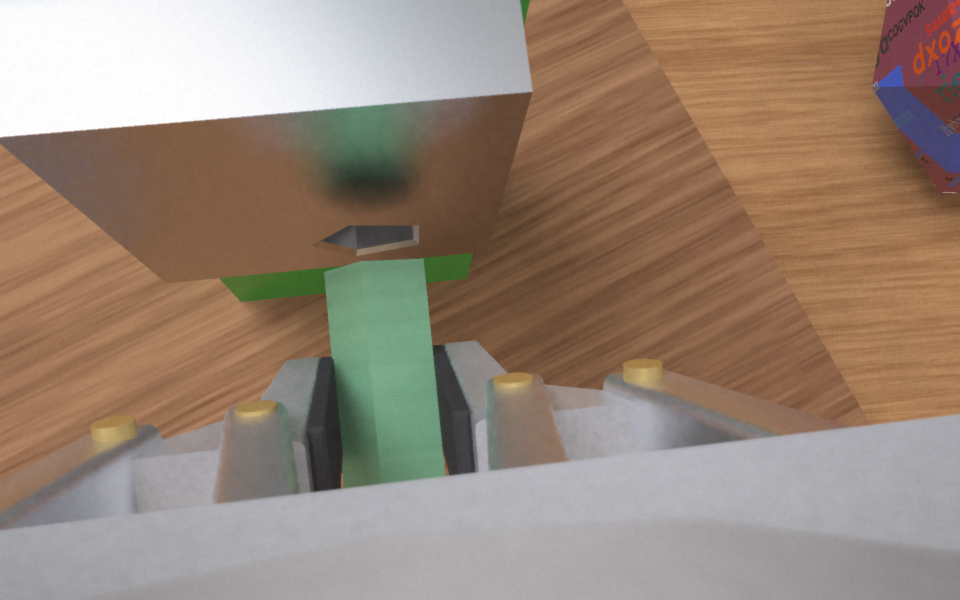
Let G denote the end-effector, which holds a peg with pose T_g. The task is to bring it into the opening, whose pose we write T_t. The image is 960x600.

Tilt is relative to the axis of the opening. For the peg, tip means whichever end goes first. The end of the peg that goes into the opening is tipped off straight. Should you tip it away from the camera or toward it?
away
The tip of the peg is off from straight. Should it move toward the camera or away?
away
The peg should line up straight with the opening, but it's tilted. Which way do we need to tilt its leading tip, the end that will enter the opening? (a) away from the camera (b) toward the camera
a
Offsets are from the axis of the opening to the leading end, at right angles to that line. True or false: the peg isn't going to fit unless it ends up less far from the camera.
False
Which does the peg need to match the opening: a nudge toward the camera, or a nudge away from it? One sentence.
It needs a nudge away from the camera.
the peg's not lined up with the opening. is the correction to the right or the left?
to the left
